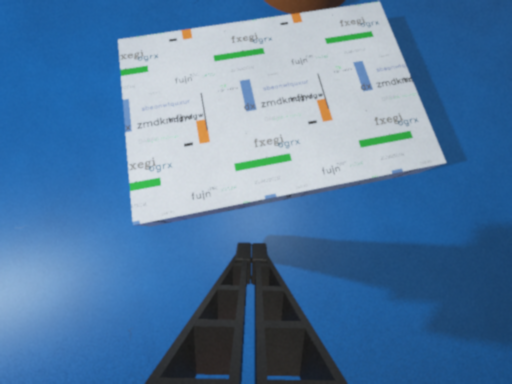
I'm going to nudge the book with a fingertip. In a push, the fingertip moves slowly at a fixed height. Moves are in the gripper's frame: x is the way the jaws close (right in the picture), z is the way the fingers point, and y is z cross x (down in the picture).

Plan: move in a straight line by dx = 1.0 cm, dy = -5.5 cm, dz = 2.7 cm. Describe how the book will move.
It slides along with almost no turn.
